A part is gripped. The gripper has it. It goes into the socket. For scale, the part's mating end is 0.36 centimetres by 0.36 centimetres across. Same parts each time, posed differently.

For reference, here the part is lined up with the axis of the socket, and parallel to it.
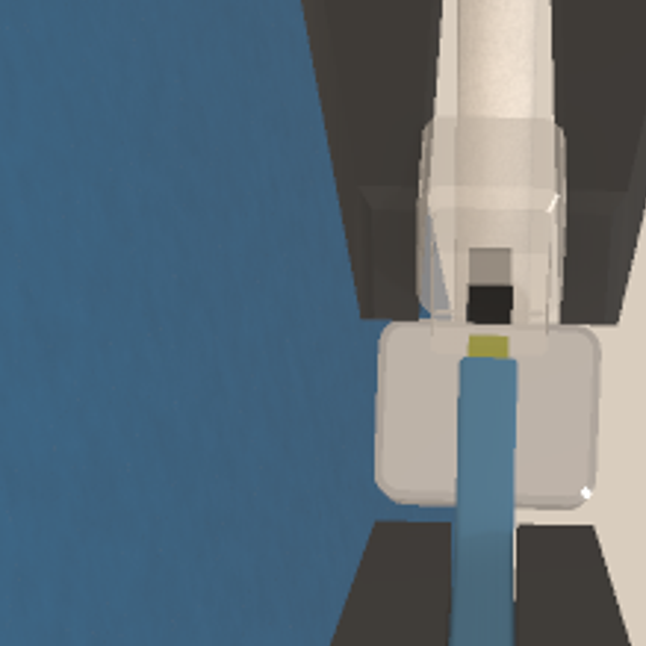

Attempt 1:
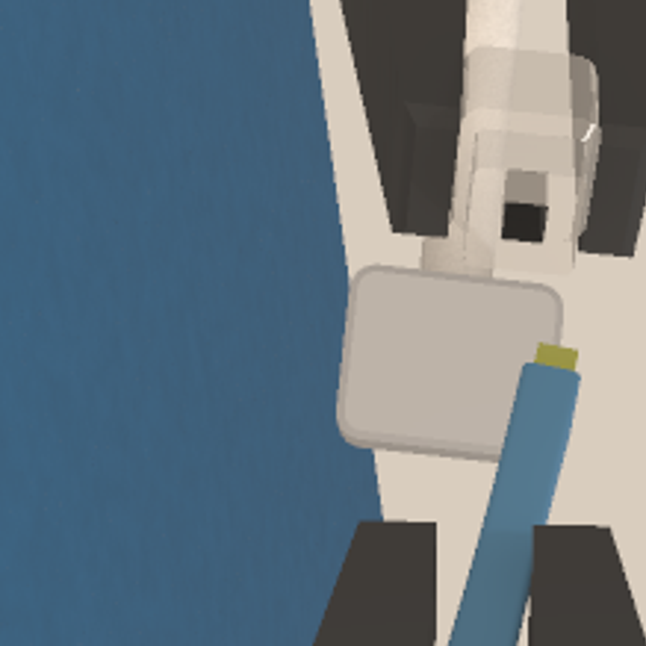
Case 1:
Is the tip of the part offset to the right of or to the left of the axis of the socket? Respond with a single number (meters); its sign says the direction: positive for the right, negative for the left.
0.0028

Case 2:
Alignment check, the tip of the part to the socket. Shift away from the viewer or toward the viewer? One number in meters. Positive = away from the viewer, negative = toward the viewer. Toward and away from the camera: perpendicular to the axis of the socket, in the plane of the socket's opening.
-0.0005

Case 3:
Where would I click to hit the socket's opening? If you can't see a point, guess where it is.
(524, 222)

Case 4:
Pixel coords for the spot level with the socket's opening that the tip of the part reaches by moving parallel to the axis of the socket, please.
(553, 226)

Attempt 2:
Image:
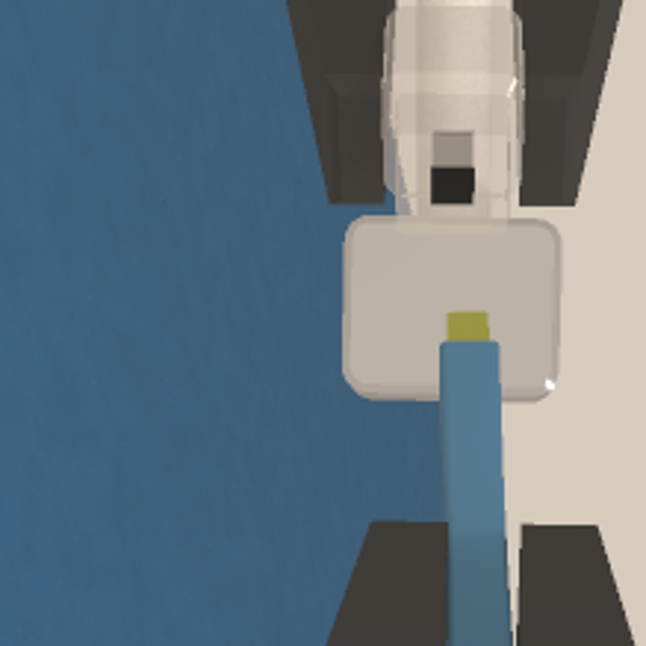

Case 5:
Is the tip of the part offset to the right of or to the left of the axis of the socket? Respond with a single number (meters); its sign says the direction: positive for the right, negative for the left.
0.0014

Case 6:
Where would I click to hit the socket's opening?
(452, 185)

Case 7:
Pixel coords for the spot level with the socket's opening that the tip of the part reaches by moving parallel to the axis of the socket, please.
(467, 185)

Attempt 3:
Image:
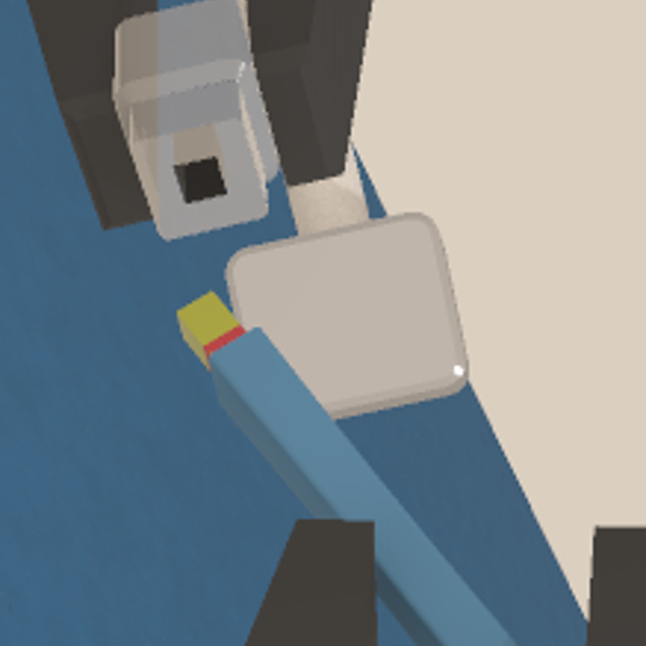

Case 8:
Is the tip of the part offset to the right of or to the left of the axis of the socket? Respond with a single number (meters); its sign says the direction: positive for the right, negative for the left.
-0.0009

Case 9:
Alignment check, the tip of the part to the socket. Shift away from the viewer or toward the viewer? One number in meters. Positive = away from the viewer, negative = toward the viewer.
0.0043

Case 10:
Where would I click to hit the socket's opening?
(200, 180)

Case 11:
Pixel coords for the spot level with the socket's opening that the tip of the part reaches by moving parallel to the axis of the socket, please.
(188, 139)

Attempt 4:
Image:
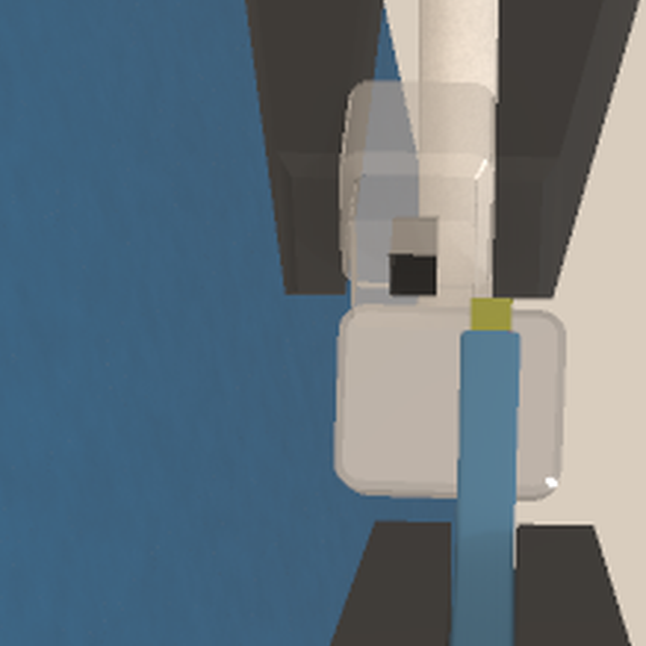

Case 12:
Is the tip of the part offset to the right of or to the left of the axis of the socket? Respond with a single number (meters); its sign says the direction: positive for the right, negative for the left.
0.0070

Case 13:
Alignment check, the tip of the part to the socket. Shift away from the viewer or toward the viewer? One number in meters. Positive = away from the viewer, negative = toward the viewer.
-0.0019

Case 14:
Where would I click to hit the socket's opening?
(412, 275)

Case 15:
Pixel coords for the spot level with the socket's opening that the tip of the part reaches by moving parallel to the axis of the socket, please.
(491, 298)

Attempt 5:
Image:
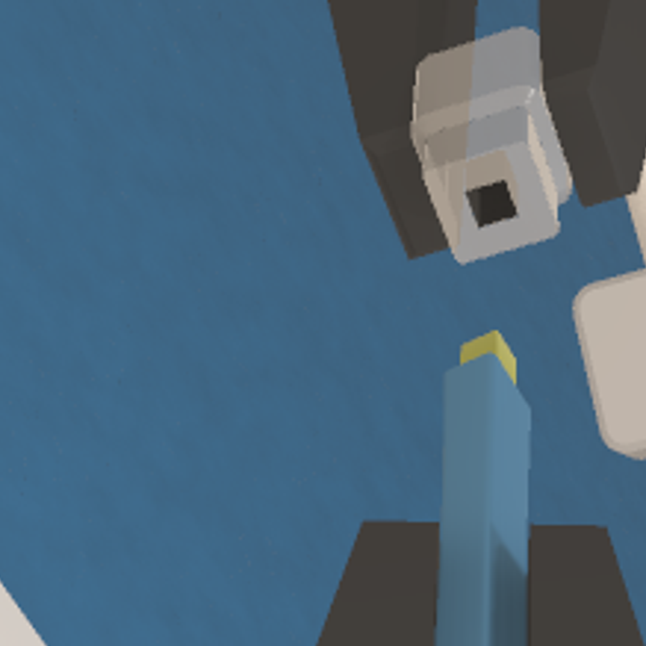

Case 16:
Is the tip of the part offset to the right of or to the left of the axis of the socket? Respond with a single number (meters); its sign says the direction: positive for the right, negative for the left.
0.0000

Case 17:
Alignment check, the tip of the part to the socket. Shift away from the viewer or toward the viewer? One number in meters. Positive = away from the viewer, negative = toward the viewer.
0.0000

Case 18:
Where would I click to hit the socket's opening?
(491, 203)

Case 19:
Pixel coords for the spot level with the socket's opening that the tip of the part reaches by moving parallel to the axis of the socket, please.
(491, 204)
